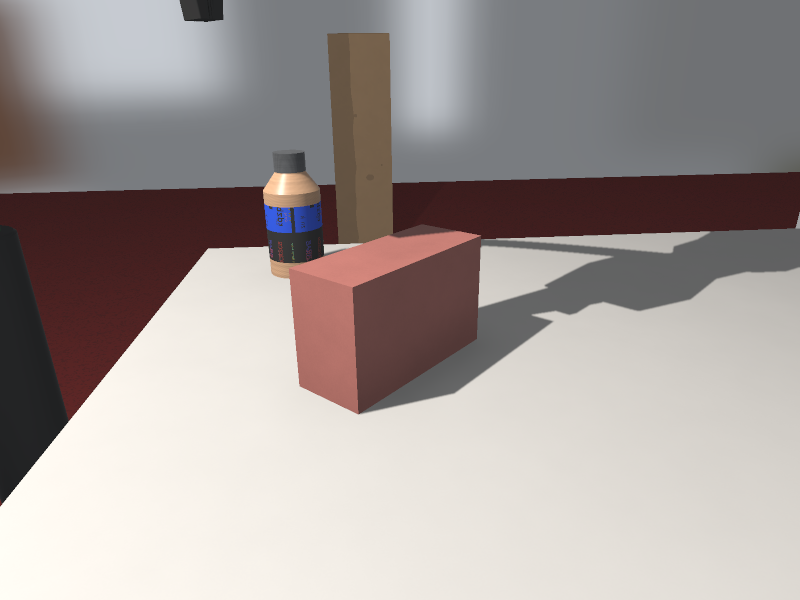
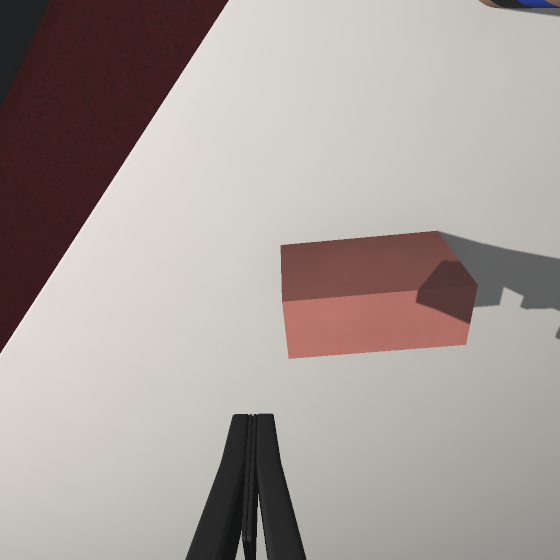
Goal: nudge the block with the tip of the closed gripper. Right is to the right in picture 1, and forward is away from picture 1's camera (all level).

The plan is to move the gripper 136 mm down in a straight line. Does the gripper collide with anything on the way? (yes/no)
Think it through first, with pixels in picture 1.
Path of the gripper's tip: (203, 20) to (236, 276)
Height above the table: 199 mm to 63 mm
Nothing is in the way.
Answer: no
